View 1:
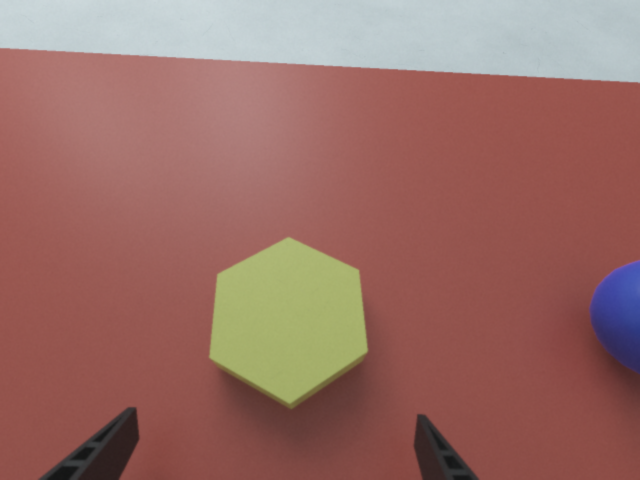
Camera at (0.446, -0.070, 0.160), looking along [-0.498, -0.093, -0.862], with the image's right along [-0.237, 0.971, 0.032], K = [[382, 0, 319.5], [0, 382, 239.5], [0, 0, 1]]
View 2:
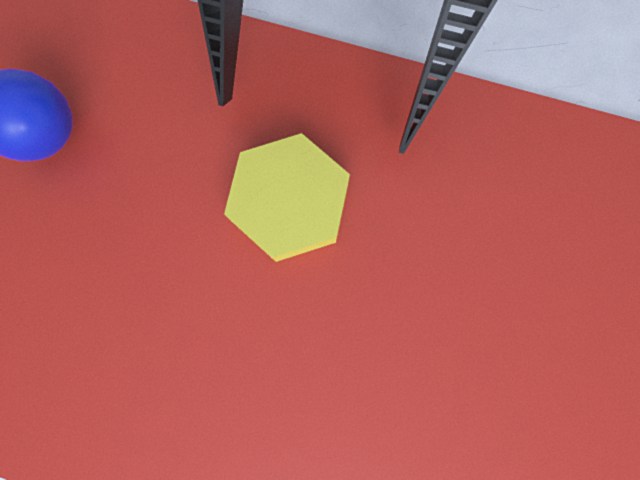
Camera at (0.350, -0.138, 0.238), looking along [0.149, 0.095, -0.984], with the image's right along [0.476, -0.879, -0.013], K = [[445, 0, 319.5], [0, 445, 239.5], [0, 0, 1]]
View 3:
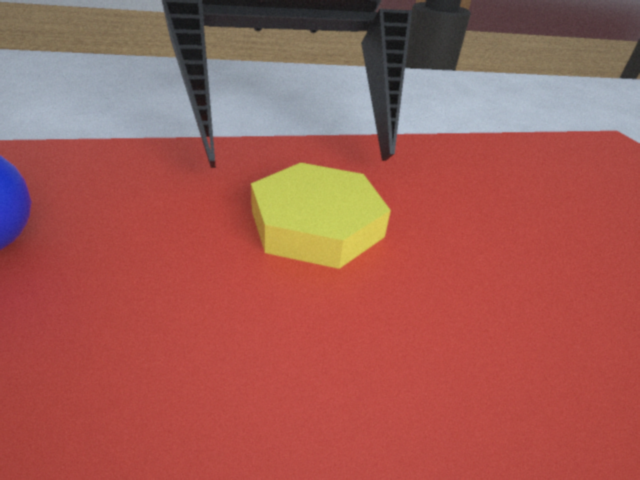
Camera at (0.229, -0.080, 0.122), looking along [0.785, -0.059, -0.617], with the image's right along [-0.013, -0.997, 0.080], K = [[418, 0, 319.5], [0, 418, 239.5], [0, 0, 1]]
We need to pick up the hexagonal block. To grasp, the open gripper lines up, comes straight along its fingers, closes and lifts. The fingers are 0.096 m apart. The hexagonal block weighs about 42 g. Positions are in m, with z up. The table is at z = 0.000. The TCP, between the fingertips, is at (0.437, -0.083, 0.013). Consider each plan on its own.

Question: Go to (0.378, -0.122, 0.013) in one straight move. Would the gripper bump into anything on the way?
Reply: Yes.

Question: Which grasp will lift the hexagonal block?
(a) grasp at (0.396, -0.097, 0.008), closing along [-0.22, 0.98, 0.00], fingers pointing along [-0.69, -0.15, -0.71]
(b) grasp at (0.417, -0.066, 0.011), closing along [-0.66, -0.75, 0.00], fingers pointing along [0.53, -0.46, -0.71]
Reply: (a)

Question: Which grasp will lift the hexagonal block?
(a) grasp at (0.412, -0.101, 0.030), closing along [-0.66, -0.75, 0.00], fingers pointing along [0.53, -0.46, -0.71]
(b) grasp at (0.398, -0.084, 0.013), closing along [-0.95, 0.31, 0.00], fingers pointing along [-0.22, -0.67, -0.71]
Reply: (b)
